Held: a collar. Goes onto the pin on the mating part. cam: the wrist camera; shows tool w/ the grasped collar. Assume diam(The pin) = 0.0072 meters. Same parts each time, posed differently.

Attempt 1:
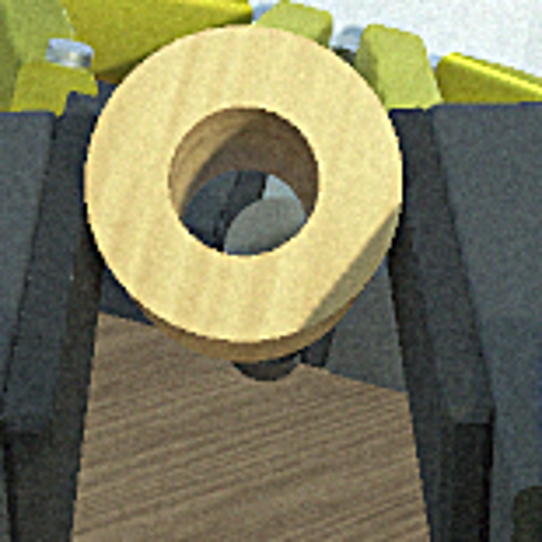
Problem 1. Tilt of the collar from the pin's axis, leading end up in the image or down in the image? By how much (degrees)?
0°

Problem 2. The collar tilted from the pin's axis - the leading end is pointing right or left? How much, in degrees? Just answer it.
0°

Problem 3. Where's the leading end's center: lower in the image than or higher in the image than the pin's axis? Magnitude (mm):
1 mm higher
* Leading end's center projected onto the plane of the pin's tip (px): (245, 243)

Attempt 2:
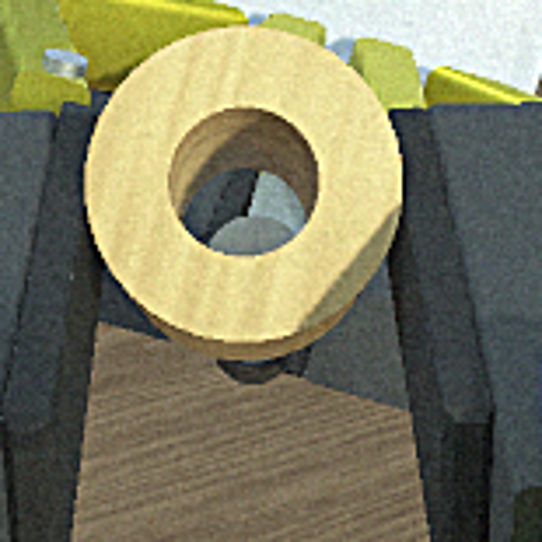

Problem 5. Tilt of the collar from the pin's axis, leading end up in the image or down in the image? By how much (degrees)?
0°

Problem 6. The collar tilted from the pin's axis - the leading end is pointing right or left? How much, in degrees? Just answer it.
0°

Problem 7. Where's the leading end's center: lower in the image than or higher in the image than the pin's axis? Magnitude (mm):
1 mm higher
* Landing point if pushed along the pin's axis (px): (245, 250)

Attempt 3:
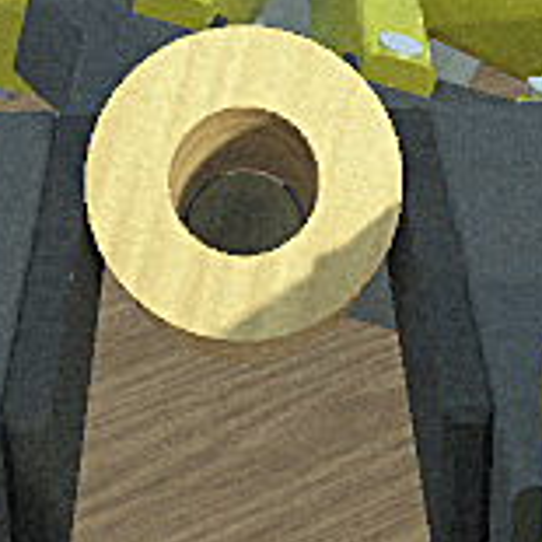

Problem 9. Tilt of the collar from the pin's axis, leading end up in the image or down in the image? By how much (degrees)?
8° down

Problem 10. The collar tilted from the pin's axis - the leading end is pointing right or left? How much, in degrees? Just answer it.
1° right

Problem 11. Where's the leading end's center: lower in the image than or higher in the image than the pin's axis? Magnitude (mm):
0 mm
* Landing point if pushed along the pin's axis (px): (244, 229)

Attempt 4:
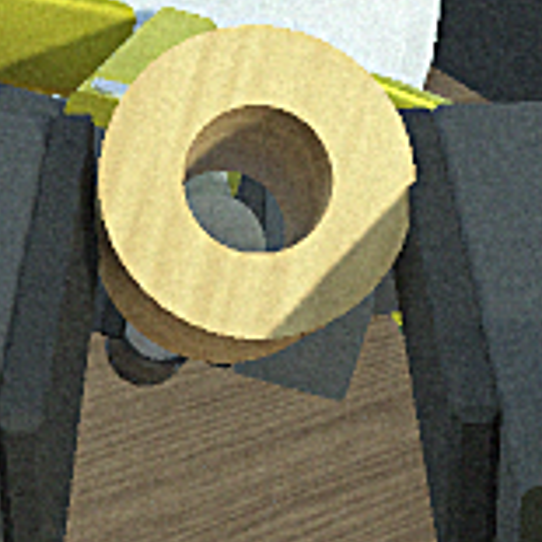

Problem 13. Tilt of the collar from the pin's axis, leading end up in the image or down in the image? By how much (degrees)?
0°

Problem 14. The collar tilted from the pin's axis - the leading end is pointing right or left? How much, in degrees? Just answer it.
0°

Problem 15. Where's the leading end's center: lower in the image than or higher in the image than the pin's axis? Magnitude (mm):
0 mm
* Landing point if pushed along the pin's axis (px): (212, 247)

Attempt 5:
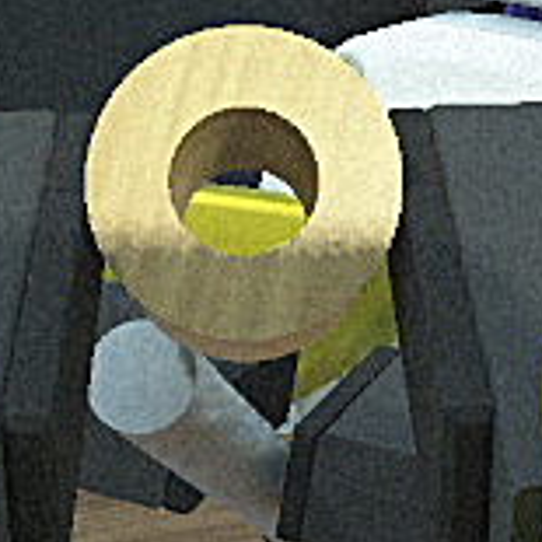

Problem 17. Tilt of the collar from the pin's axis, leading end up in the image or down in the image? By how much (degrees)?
10° up

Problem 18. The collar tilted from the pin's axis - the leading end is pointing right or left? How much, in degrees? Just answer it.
11° left

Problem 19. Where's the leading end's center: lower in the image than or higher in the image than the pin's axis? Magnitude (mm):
8 mm higher
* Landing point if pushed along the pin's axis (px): (253, 242)

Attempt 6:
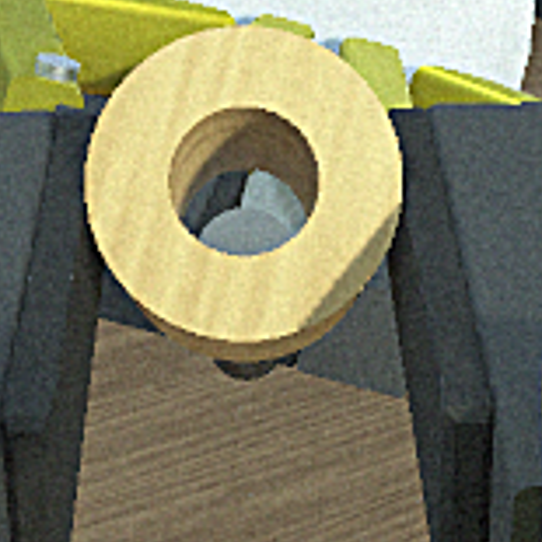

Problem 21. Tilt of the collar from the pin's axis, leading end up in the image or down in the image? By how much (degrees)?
0°

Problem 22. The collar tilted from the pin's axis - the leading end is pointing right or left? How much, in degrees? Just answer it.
0°

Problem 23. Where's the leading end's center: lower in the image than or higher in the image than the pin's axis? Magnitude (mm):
0 mm
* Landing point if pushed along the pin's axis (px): (245, 258)

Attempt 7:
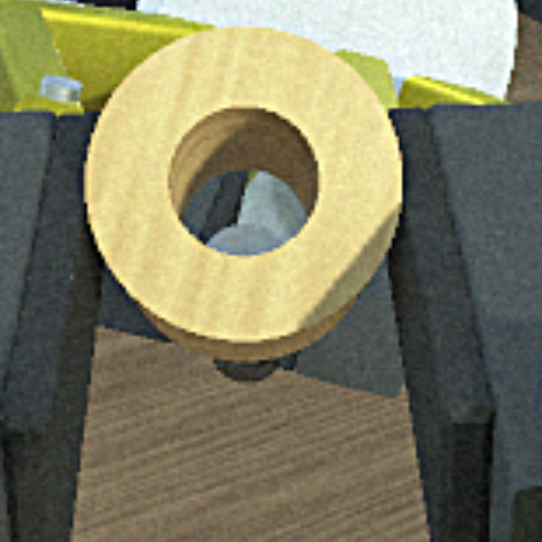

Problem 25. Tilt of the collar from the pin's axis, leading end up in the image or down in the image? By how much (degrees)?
0°

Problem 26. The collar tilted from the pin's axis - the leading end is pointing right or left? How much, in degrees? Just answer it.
0°

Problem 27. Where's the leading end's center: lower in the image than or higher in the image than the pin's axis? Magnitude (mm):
0 mm
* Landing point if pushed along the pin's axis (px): (245, 271)

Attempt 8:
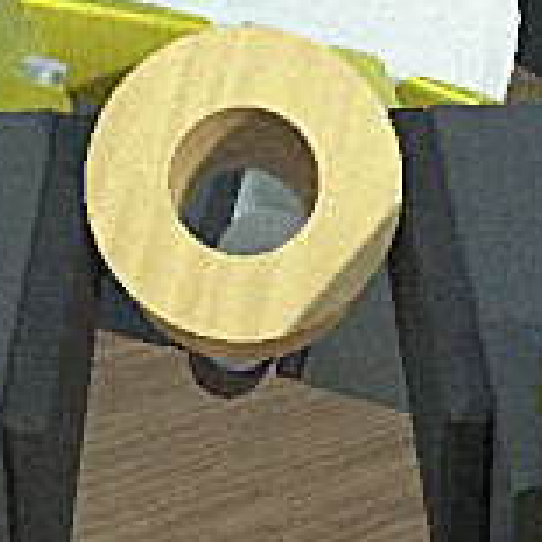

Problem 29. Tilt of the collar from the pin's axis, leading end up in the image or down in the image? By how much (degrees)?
1° up

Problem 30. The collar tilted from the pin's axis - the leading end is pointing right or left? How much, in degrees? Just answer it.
2° right

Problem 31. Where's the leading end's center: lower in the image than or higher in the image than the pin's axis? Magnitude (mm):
1 mm higher
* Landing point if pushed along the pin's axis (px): (239, 251)
